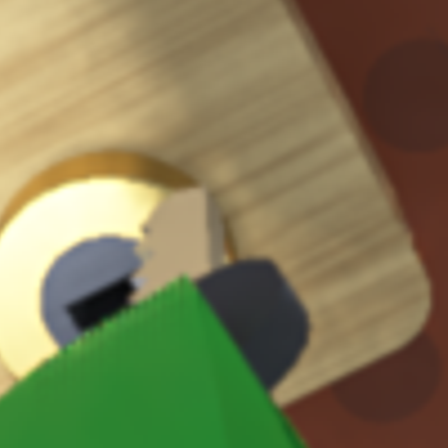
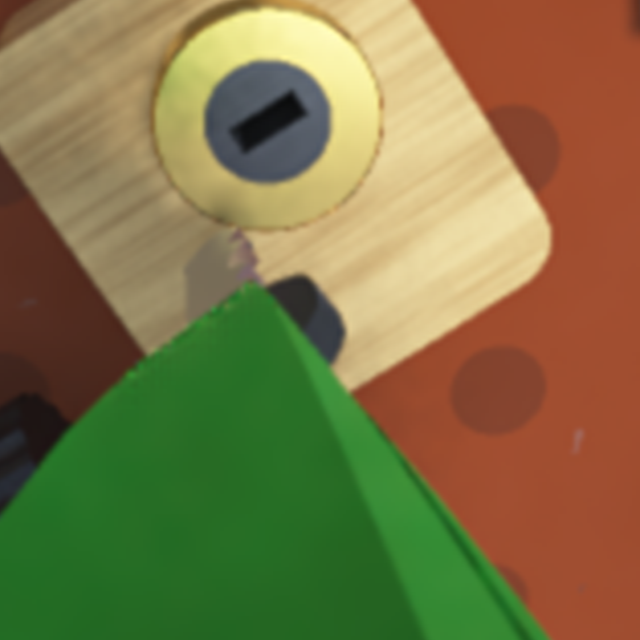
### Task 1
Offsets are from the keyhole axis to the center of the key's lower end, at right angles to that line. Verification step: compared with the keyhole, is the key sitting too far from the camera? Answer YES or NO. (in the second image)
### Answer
YES
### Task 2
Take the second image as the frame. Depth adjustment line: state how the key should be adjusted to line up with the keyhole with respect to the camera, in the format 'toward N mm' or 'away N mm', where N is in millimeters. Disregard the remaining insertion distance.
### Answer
toward 10.5 mm
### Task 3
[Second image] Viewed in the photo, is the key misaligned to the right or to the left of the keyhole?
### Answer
Left
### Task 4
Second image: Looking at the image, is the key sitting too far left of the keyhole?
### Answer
Yes
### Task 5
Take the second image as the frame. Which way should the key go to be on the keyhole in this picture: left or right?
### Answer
right
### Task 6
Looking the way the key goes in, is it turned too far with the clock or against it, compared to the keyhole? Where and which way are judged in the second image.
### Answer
Against it
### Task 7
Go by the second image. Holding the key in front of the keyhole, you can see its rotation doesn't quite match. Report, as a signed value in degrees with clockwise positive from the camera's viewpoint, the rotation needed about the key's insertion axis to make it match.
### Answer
+5.1 degrees
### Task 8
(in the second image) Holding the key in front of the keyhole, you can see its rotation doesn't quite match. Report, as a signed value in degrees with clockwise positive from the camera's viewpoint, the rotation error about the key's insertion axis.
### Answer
-5.1 degrees
